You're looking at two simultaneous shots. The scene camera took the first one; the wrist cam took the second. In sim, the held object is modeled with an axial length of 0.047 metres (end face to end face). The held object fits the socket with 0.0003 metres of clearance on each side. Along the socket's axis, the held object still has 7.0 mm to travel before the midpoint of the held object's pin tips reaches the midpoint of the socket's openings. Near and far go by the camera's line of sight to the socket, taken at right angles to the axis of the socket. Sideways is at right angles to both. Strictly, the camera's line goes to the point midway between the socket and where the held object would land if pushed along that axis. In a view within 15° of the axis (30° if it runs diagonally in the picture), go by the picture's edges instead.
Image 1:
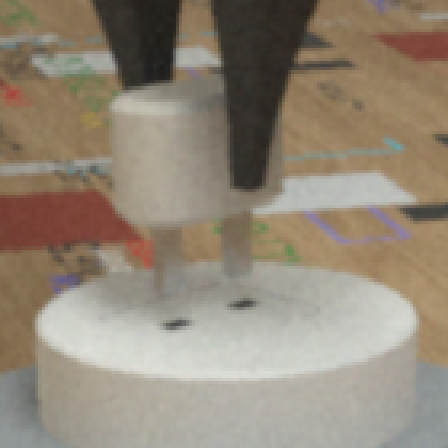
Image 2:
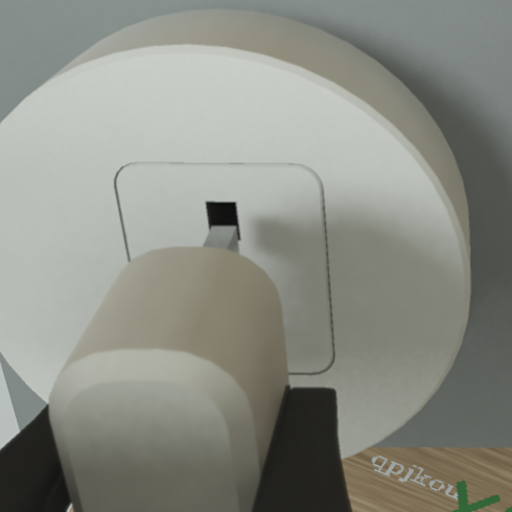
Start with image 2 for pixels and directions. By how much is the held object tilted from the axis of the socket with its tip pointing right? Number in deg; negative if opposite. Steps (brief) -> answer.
Tip at (233, 297)
30 mm back along its center line: (193, 412)
If it were straight, that would be at (186, 413)
The difference has a component of 6.1 px right
At about 7.25 px/mm, that's 6.1 / 7.25 = 0.8 mm
Its tail end leans asin(0.8 / 30) = 2° that way, so its tip points left
Answer: -2
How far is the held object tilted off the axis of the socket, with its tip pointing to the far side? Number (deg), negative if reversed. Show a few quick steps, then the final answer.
If it were straight, the held object would be seen about 35° from end-on
It's seen about 34° from end-on
Its tail end leans 35 - 34 = 1° to the near side, so its tip points to the far side
Answer: 1
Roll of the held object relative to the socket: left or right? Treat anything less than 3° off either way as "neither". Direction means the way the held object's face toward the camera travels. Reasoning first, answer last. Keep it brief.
Across its tip, its midline runs from (222, 298) to (245, 297)
Matched to the socket, that would run from (222, 298) to (245, 297)
So it's rolled about 0°
Answer: neither
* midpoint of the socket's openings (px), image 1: (210, 314)
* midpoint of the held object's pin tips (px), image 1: (204, 284)
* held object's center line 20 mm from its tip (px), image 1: (200, 202)
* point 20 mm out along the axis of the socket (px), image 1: (209, 233)
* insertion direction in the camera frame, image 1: [0.00, 0.96, 0.29]
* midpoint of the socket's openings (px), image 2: (230, 275)
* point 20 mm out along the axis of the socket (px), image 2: (201, 341)
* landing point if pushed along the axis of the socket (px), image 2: (242, 276)
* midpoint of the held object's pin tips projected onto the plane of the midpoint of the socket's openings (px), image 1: (204, 312)
